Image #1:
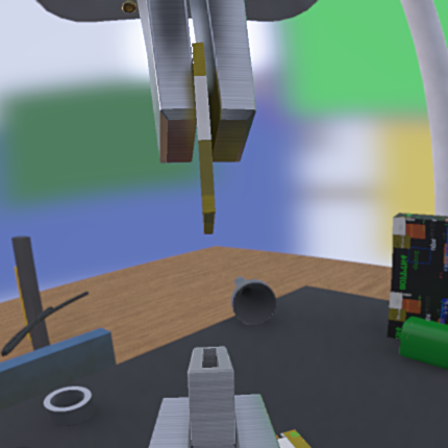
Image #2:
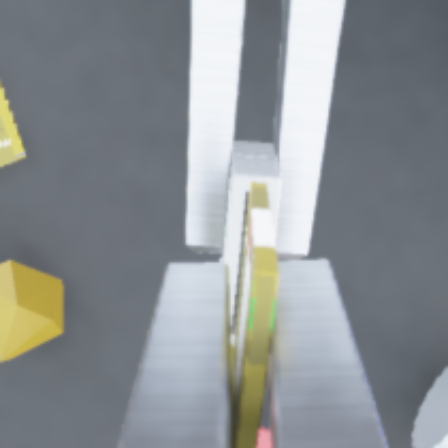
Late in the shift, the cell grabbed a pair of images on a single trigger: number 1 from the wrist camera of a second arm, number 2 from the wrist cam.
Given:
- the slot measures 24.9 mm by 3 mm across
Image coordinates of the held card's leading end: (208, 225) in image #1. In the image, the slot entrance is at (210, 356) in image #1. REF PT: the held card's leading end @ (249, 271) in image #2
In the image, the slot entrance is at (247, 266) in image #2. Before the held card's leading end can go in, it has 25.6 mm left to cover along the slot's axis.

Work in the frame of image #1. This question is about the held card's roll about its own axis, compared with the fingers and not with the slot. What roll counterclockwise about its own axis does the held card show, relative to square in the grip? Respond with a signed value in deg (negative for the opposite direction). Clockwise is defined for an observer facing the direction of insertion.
-7
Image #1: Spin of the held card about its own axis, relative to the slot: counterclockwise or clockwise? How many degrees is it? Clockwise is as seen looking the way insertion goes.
0°
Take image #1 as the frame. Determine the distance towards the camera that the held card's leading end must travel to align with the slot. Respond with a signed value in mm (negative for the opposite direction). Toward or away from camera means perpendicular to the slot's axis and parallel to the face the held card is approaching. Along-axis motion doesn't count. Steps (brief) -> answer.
Image #1: leading end at (208, 225), slot at (210, 356)
Image #2: leading end at (249, 271), slot at (247, 266)
Let g be the gap along the axis, d the offset away from image #1's camera, and s the offset to the right in image #1
s ≈ 1.0 mm
In image #1 it looks 23.9 mm out along the axis: 0.99 g + 0.16 d = 23.9
In image #2 it looks 0.7 mm out along the axis: 0.35 g + 0.93 d - 0.12 s = 0.7
Solving: g = 25.6 mm, d = -8.7 mm
Answer: -8.7
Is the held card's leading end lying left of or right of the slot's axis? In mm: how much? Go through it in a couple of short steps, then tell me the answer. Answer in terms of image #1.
Leading end at (208, 225), slot at (210, 356)
Gap along the axis ≈ 25.6 mm
Pushed straight in, it lands at (215, 363)
Its miss has a component of 4.9 px right
Scale that way ≈ 5.09 px/mm
Offset = 4.9 / 5.09 = 1.0 mm
Answer: Right, 1.0 mm
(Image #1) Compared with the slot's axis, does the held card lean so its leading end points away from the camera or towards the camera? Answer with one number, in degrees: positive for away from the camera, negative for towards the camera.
0
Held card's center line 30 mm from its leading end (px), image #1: (199, 82)
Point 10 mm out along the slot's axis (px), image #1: (207, 308)
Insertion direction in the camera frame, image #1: [0.05, 1.00, 0.05]
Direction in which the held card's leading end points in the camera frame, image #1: [0.05, 1.00, 0.05]
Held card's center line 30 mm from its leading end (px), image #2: (253, 381)
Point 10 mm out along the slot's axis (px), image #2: (248, 289)
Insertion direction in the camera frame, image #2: [0.03, -0.11, 0.99]
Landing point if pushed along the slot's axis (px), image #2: (247, 213)
